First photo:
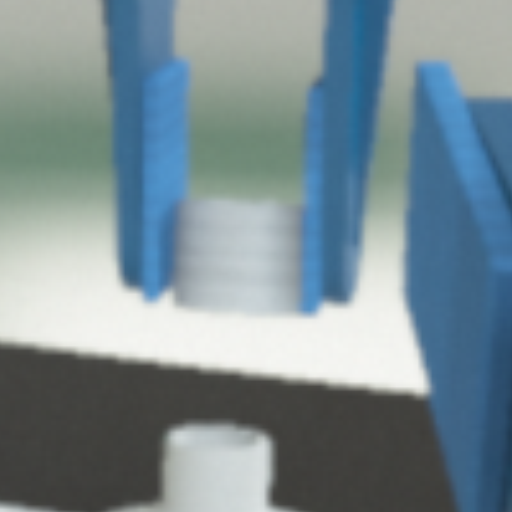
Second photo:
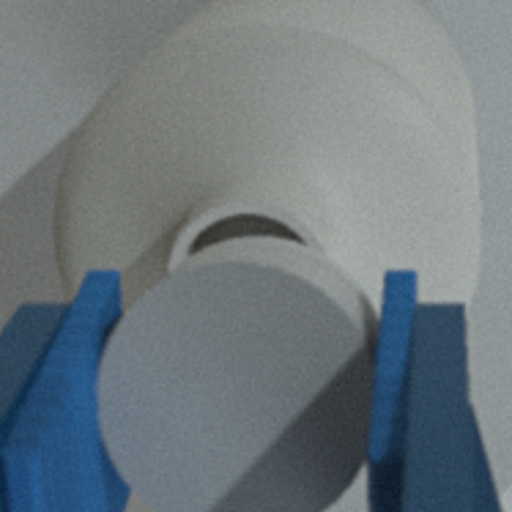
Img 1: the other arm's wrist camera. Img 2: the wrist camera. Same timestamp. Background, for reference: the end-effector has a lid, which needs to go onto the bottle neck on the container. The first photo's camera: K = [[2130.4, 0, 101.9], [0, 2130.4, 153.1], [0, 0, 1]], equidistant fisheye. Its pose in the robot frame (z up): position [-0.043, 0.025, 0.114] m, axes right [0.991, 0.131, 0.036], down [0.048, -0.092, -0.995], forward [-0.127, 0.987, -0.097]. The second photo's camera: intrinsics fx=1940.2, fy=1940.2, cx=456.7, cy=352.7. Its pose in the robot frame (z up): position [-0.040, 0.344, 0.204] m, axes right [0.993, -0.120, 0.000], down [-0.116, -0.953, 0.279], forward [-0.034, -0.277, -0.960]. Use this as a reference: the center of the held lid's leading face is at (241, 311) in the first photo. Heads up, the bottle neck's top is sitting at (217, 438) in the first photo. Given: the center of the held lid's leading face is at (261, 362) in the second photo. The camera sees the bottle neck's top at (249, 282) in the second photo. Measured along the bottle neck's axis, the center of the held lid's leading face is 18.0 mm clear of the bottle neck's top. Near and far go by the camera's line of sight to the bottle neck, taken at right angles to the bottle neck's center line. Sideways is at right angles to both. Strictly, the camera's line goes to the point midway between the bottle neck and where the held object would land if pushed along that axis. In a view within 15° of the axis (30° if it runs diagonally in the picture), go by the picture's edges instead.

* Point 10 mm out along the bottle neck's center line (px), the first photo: (221, 366)
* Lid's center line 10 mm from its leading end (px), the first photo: (245, 236)
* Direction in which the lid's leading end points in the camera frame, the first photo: [-0.06, 1.00, -0.01]
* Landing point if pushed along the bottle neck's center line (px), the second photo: (282, 301)
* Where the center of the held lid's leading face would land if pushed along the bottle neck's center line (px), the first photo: (234, 442)
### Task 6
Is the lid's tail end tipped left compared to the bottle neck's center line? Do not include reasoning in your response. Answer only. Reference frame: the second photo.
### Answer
Yes
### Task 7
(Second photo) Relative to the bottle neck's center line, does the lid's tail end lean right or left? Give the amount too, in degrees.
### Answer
3° left
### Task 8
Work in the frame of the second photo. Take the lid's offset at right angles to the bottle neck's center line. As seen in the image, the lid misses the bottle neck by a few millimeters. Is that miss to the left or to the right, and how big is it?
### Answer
To the right, 3.1 mm
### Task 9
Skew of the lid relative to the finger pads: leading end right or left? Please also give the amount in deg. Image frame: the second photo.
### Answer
0°
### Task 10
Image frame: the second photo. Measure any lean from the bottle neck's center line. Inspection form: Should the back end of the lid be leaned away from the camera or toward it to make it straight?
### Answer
The back end should be leaned 6° away from the camera.
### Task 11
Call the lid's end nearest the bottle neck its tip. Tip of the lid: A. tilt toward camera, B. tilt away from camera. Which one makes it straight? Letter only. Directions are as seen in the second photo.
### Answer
A
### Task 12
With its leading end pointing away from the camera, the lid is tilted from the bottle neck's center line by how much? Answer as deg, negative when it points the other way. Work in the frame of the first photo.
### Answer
-6
